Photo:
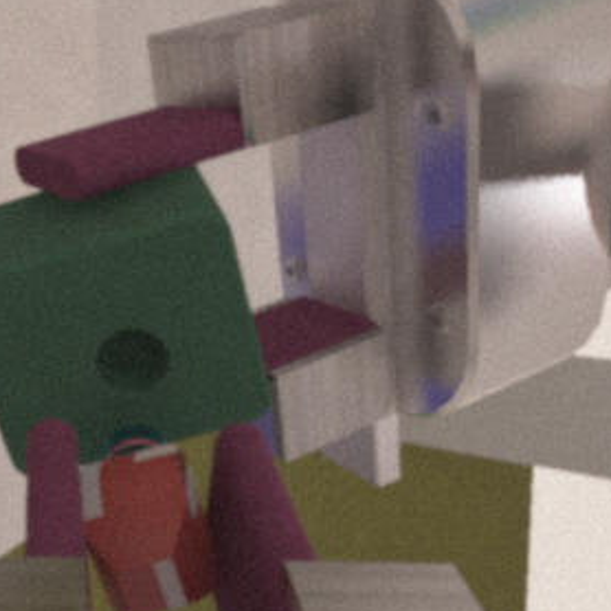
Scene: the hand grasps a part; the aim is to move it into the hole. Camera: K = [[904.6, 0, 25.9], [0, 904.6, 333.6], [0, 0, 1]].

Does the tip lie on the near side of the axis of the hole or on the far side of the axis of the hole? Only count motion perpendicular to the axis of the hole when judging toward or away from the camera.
far side
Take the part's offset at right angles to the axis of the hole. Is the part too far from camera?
Yes
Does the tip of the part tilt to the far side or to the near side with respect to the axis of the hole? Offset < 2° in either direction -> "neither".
neither
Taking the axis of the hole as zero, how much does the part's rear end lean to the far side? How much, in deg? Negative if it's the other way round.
0
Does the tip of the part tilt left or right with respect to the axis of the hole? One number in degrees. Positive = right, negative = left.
2
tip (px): (136, 449)
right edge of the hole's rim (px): (167, 356)
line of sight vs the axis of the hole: 28°
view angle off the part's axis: 34°
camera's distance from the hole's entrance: 12.7 cm
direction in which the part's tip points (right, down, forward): [0.04, -0.45, 0.89]
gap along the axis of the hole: 3 mm
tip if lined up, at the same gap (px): (133, 371)
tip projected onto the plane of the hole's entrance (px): (134, 439)
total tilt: 2°
